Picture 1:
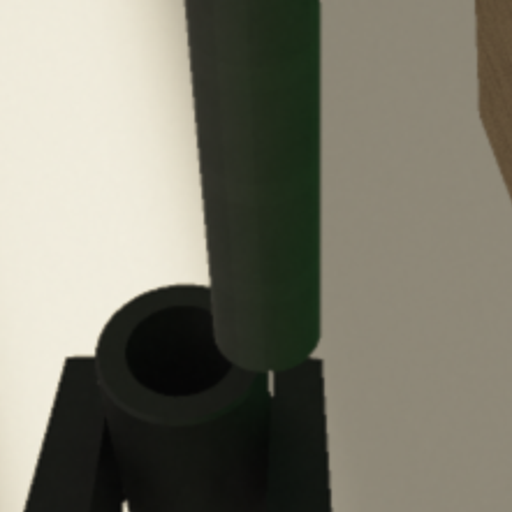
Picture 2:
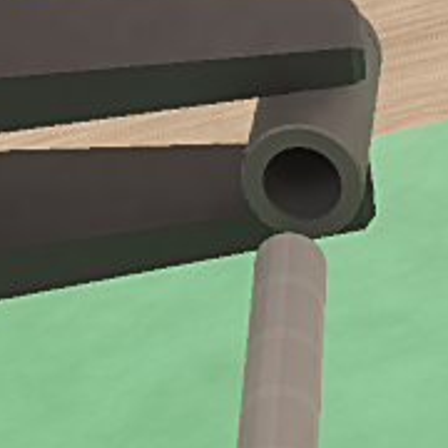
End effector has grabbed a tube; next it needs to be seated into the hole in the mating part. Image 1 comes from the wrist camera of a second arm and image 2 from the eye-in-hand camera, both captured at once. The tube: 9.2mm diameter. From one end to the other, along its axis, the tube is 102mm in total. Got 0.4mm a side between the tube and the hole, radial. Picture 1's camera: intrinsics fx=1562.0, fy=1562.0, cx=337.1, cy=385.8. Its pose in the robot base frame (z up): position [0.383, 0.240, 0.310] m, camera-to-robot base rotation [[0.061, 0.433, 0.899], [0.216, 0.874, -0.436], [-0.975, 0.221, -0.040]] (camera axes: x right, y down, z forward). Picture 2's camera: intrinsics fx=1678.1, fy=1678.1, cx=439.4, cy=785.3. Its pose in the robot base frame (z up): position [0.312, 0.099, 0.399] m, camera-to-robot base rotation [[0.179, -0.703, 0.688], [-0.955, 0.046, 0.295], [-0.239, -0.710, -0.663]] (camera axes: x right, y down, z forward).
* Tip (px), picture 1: (267, 330)
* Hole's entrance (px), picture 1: (181, 350)
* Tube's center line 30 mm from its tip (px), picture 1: (255, 60)
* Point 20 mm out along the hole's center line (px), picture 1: (160, 204)
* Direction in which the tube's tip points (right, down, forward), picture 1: [-0.01, 0.60, 0.80]
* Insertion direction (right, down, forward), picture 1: [0.00, 0.55, 0.83]
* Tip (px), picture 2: (290, 265)
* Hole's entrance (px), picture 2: (302, 184)
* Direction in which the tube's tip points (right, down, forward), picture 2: [-0.02, -0.76, 0.65]
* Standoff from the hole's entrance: 5.5 mm
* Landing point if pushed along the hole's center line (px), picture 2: (295, 242)
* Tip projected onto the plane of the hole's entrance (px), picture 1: (270, 366)
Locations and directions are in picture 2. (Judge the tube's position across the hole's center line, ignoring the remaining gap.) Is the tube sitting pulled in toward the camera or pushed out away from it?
Pushed out away from the camera, 8.1 mm.
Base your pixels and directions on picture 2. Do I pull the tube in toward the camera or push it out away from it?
Pull it in toward the camera, 8.1 mm.
